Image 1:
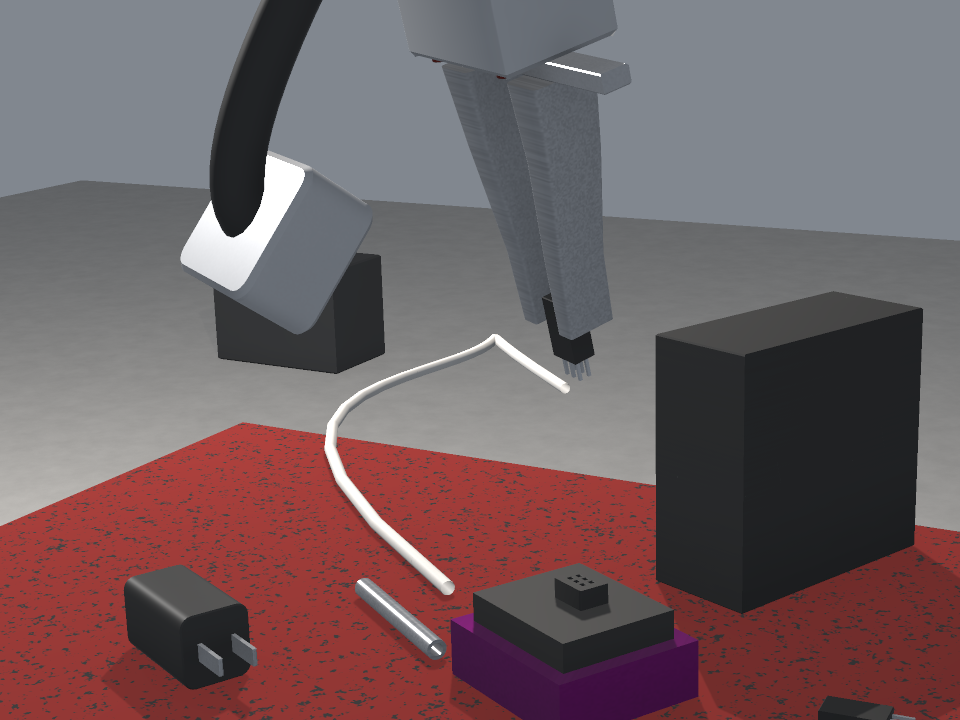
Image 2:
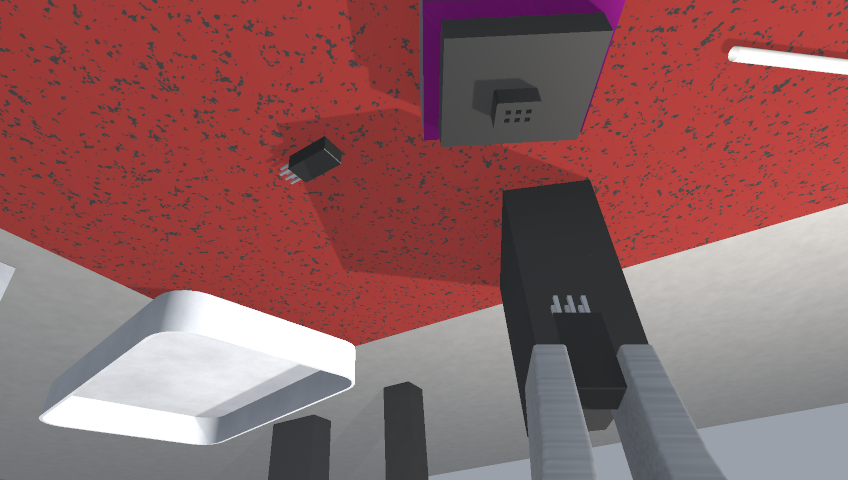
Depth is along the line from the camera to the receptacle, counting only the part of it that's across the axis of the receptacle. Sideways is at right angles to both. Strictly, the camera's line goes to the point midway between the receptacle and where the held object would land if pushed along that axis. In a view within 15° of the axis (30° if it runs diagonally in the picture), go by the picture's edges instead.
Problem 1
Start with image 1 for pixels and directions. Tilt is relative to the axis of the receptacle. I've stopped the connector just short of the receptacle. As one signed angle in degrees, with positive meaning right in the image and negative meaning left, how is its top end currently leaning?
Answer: -10°

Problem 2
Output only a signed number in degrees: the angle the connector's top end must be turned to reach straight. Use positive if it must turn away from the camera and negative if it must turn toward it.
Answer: 13
